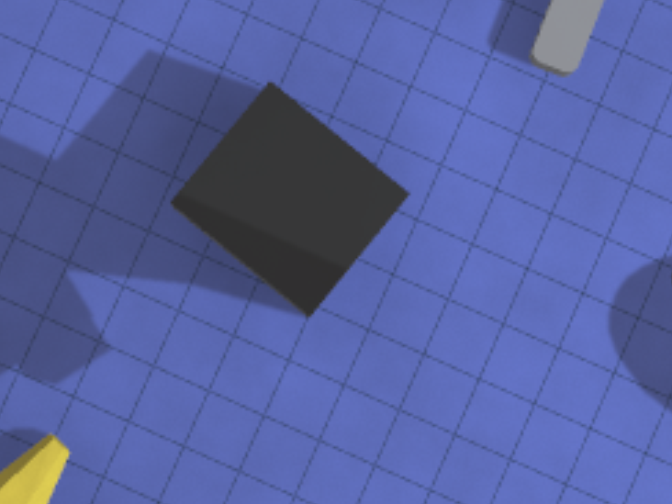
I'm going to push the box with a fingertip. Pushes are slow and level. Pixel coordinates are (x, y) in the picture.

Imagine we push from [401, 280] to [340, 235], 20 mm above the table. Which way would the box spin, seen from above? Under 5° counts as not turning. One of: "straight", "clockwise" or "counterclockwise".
straight

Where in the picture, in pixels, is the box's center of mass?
[289, 201]

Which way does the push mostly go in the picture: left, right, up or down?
left
